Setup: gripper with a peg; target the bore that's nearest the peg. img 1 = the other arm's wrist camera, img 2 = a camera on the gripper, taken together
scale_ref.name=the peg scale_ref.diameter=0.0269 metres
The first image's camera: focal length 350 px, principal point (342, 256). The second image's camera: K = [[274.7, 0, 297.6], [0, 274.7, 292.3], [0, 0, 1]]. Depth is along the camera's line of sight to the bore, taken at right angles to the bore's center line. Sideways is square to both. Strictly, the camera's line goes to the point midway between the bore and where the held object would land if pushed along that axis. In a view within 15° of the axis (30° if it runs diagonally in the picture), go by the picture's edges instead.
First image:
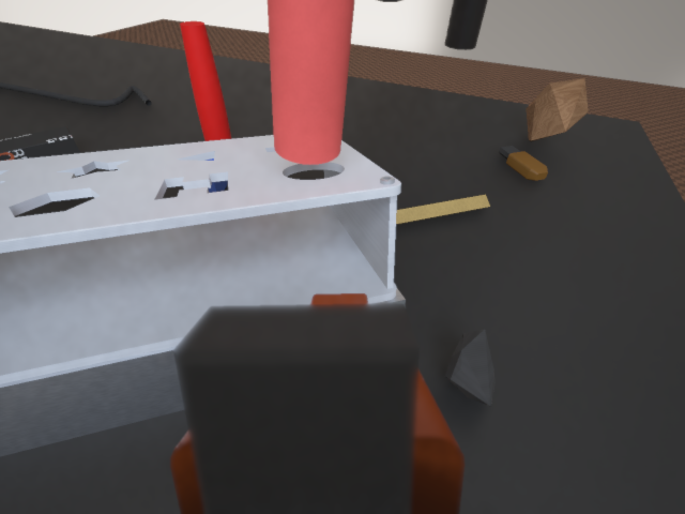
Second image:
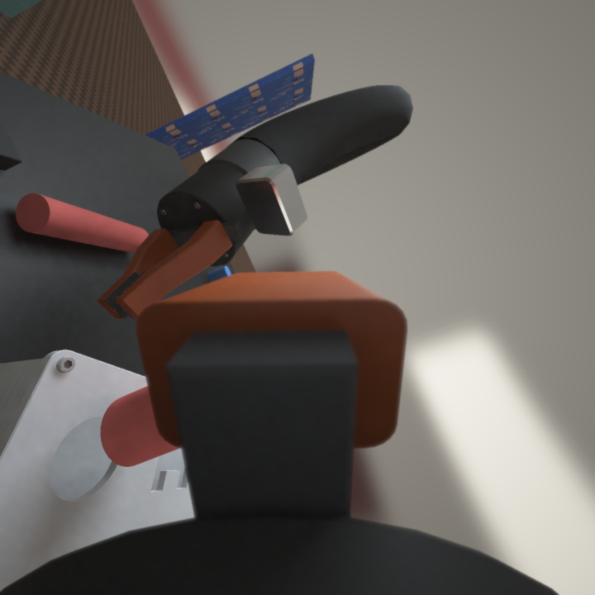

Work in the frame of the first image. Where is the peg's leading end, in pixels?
(307, 147)
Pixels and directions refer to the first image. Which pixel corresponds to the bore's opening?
(313, 170)
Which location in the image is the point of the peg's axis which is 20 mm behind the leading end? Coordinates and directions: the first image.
(308, 96)
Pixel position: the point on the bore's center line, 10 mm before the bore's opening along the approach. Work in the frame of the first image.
(311, 147)
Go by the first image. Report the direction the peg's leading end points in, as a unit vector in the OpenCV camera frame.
[-0.09, 0.71, 0.70]
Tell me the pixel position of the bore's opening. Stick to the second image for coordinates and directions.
(90, 456)
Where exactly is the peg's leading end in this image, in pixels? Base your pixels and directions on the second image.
(131, 429)
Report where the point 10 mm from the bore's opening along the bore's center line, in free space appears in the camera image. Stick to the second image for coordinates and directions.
(110, 456)
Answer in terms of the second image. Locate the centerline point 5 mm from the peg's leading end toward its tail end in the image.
(141, 424)
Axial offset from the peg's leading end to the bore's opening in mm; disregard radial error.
12.3 mm
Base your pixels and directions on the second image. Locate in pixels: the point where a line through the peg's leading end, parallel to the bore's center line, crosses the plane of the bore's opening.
(107, 429)
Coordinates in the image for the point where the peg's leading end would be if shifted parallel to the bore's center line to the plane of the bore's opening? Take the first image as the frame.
(310, 177)
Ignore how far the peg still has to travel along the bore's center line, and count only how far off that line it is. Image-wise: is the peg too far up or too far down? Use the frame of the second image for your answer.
Too far up
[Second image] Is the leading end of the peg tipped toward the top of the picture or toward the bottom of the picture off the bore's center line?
Down
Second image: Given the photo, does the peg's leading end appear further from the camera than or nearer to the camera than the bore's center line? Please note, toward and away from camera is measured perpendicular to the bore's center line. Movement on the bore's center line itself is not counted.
Further
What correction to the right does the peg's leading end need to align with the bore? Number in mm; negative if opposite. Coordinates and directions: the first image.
1.7
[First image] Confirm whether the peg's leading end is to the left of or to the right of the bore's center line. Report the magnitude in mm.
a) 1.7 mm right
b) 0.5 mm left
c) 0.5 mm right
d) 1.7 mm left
d
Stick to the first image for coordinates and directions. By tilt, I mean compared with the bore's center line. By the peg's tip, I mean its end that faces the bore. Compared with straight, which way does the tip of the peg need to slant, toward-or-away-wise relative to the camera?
Toward the camera
